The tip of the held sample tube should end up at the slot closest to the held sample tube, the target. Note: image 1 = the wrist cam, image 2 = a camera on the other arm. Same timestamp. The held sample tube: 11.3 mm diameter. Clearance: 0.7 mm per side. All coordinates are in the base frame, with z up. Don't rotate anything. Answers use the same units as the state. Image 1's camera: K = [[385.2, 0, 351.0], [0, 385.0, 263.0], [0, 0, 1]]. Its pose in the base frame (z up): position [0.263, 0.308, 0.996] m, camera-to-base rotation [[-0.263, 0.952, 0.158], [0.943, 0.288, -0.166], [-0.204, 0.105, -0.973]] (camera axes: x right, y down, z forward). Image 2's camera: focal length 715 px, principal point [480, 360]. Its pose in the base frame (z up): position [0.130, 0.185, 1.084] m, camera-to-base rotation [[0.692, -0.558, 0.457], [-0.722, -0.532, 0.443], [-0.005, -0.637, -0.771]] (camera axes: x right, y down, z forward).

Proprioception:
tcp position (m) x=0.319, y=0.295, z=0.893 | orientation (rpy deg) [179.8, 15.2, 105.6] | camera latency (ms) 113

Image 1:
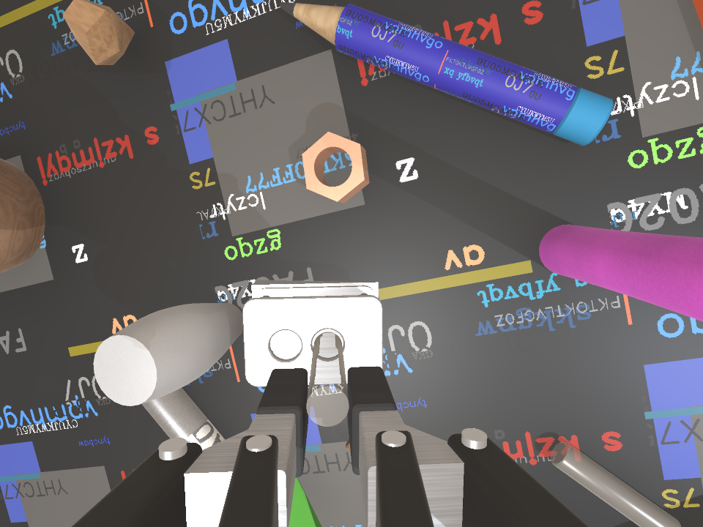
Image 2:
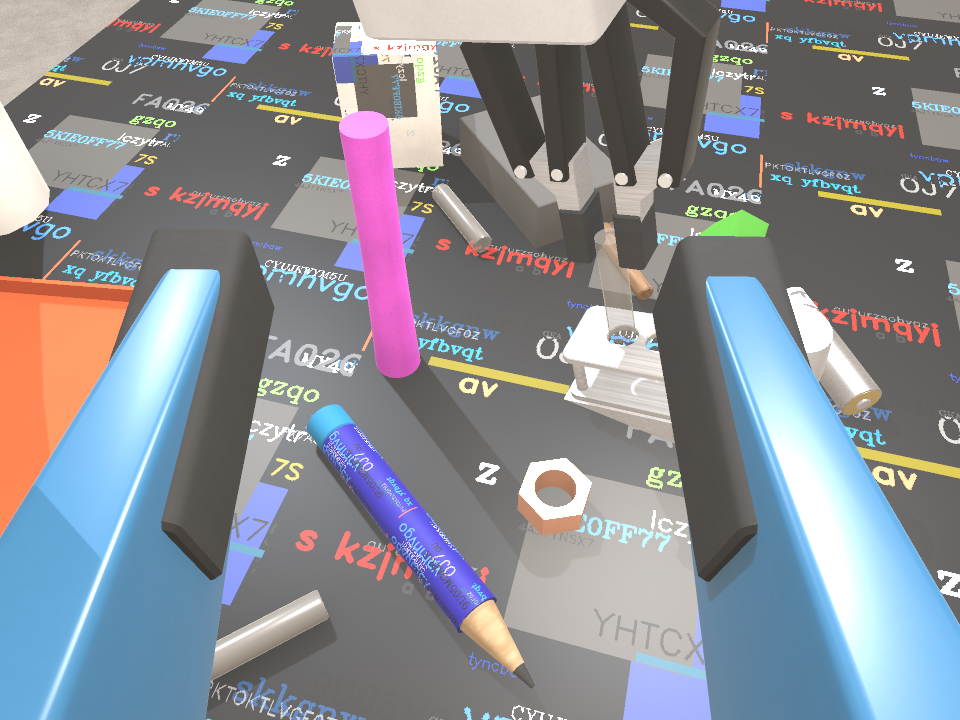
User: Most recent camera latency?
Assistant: 113 ms
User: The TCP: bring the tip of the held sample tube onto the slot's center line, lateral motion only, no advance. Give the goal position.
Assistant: x=0.319, y=0.295, z=0.893
